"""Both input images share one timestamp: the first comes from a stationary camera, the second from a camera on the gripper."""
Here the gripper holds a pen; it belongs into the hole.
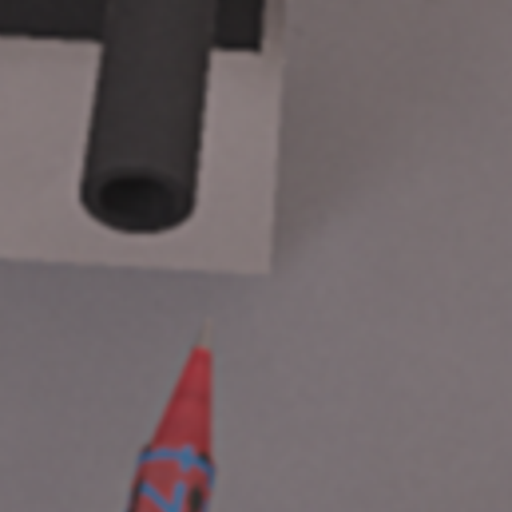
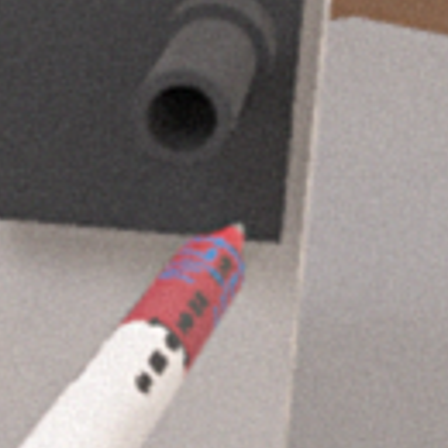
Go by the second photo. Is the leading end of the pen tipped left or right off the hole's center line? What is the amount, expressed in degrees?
right, 6°
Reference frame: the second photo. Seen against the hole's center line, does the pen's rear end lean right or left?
left
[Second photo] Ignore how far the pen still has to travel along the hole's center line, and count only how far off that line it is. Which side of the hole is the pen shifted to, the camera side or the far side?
The far side, 8.2 mm.
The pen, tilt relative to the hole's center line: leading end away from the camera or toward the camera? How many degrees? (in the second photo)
toward, 2°
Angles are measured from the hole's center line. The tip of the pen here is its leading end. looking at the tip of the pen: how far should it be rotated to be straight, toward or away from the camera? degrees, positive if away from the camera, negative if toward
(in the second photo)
+2°
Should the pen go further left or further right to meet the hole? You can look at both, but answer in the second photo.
left
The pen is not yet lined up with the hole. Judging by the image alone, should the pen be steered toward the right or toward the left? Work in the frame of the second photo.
Toward the left
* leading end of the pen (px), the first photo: (209, 320)
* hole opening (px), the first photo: (137, 201)
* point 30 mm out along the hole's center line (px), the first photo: (104, 453)
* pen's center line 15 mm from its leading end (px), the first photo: (182, 442)
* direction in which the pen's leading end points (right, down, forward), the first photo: [0.15, -0.69, 0.71]
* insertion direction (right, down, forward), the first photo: [0.04, -0.70, 0.71]
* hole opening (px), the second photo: (181, 118)
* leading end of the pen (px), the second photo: (239, 227)
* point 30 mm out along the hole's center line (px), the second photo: (149, 181)
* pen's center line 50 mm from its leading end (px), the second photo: (134, 374)
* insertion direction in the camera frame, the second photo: [0.25, -0.34, 0.91]
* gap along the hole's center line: 6.9 mm
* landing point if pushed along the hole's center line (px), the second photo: (243, 211)
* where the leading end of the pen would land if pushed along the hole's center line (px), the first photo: (214, 267)
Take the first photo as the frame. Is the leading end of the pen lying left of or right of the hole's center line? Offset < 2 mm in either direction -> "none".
right
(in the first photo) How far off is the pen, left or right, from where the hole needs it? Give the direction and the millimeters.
9.0 mm right
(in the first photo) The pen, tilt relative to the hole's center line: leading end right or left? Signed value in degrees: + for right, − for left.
6
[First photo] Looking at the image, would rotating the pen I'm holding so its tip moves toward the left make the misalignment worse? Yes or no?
No
